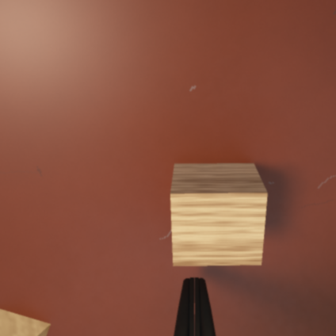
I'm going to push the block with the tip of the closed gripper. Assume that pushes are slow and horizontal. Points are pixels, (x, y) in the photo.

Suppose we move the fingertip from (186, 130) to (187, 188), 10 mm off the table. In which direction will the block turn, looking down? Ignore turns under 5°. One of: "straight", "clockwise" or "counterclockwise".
counterclockwise
